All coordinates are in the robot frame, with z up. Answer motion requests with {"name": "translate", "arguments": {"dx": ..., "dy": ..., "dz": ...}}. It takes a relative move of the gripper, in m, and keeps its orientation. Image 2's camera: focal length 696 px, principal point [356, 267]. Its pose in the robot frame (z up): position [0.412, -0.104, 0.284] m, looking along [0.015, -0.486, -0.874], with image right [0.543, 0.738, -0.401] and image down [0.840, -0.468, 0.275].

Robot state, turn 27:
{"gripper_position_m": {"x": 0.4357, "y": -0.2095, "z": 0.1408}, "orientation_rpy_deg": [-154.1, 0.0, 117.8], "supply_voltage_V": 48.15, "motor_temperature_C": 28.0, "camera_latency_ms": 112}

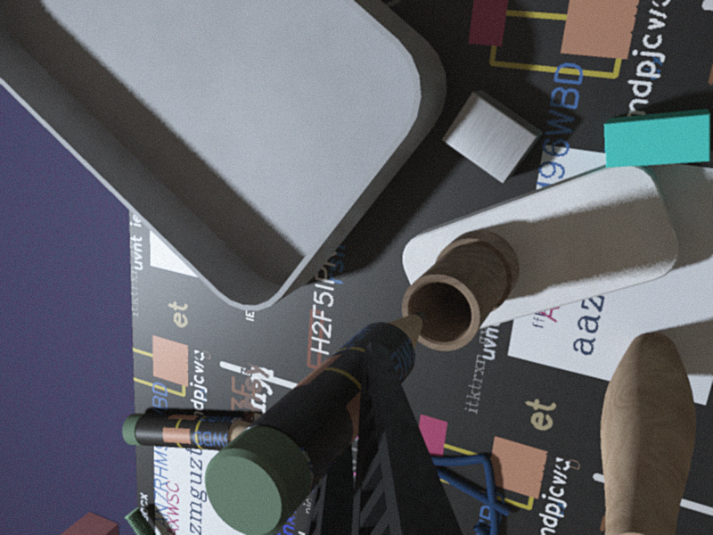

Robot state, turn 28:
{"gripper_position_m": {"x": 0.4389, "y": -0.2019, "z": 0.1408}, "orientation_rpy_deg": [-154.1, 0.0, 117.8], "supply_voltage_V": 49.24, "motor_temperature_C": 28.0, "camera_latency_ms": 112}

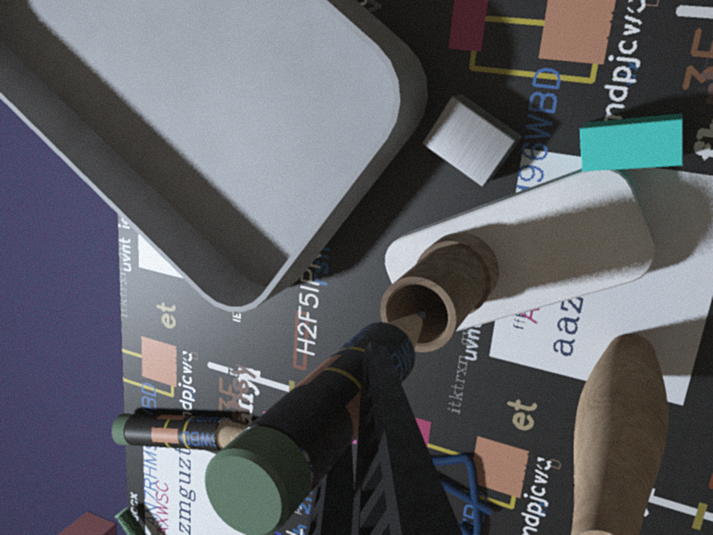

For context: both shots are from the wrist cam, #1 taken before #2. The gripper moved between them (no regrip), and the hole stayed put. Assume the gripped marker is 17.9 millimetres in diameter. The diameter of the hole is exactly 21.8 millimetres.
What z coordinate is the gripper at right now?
0.1408 m

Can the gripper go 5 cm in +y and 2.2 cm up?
{"name": "translate", "arguments": {"dx": 0.0000, "dy": 0.0500, "dz": 0.0220}}
